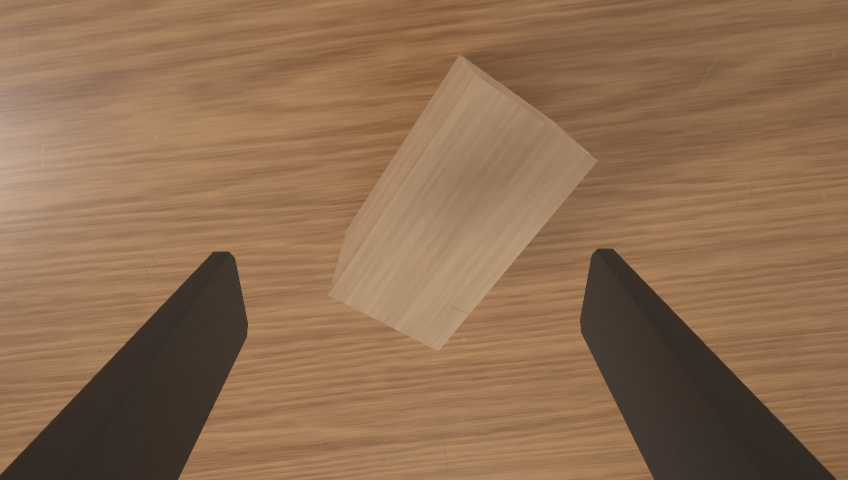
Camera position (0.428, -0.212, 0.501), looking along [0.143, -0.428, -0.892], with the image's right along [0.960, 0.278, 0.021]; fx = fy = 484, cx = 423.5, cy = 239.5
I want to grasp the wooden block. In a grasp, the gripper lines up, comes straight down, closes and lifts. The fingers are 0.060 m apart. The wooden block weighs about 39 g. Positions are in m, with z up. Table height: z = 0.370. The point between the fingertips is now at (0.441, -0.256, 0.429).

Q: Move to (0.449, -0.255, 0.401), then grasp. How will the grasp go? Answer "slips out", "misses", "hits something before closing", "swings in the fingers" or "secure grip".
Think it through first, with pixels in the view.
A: Open fingertips: (318, 226) and (580, 225)
Their height above the table: 0.031 m
Way in: clear.
The fingers overlap it by 0.005 m from their tips.
Width at the pads: 0.047 m
Once gripped, the pads press on it about 5° from head-on.
Weight: about 39 g
Center of mass: (449, 201), 0.001 m horizontally from the middle of where it's gripped
The pads can hold that.
Answer: secure grip
